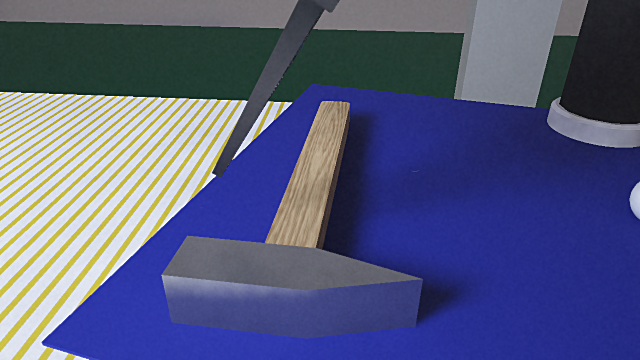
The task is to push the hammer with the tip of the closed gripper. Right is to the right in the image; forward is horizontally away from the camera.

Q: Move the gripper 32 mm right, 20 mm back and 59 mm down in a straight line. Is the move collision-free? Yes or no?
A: No
